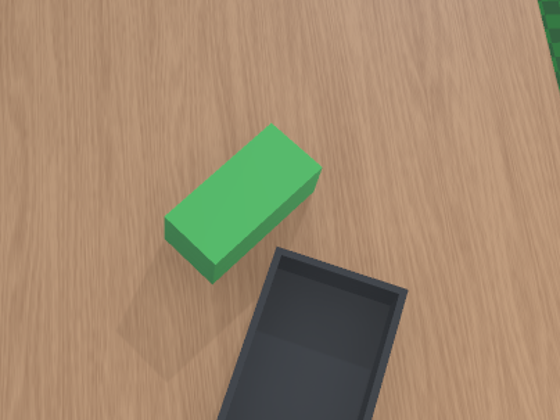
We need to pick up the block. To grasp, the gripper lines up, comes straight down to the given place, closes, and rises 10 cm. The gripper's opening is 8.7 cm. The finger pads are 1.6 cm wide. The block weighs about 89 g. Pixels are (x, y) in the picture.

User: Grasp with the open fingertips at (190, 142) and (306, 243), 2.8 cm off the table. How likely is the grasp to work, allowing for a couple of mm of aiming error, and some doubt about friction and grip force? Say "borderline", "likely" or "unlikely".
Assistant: borderline
